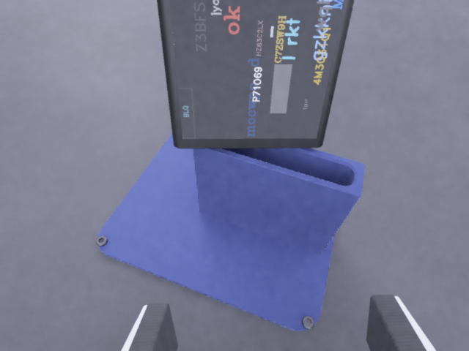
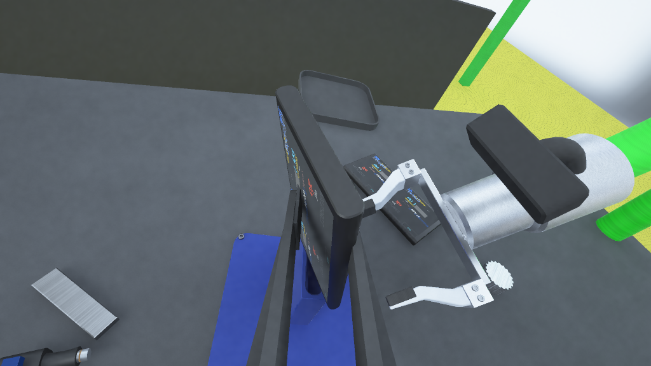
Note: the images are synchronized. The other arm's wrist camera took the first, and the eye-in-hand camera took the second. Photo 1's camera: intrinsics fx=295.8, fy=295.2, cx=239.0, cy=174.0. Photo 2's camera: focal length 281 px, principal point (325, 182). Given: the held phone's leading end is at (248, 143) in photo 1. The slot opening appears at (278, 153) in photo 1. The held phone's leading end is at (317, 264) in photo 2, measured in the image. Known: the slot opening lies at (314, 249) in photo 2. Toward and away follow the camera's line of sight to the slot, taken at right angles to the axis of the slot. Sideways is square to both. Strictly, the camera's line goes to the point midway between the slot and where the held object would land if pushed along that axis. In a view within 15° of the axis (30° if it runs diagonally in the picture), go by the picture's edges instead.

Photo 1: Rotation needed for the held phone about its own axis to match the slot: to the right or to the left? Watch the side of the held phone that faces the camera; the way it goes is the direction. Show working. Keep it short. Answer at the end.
Across its bottom, its midline runs from (175, 144) to (320, 143)
Matched to the slot, that would run from (183, 130) to (322, 158)
So it's rolled about 23° to the right
Answer: Left
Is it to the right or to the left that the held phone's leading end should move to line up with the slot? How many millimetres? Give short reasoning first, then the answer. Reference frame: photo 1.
Bottom at (248, 143), slot at (278, 153)
Gap along the axis ≈ 2.3 mm
Pushed straight in, it lands at (248, 147)
Its miss has a component of 30.2 px to the left
Scale that way ≈ 2.26 px/mm
Offset = 30.2 / 2.26 = 13.4 mm
Answer: 13.4 mm right
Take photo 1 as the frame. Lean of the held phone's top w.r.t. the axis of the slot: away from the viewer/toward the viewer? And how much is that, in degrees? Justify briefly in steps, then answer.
If it were straight, the held phone would be seen about 44° from end-on
It's seen about 61° from end-on
Its top leans 61 - 44 = 17° away from the viewer, so its bottom points toward the viewer
Answer: 17° away
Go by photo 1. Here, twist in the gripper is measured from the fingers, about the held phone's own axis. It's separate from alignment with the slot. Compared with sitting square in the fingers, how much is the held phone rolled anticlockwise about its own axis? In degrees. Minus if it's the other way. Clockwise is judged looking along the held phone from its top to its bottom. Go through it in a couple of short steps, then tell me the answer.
Across its bottom, its midline runs from (175, 144) to (320, 143)
Square in the fingers, that would run from (183, 130) to (322, 158)
So it's rolled about 23° anticlockwise
Answer: +23
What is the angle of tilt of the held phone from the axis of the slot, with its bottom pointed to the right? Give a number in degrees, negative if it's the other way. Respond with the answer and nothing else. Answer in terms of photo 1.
+4
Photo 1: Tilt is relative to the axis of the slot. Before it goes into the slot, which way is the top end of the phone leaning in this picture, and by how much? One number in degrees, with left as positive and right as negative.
4°
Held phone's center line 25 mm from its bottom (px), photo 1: (251, 87)
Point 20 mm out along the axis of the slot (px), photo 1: (286, 119)
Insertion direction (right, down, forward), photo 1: [-0.05, 0.61, 0.79]
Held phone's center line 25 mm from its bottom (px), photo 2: (317, 251)
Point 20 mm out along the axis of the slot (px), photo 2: (321, 235)
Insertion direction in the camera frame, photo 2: [-0.27, 0.65, 0.71]
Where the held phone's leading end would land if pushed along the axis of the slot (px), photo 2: (316, 265)
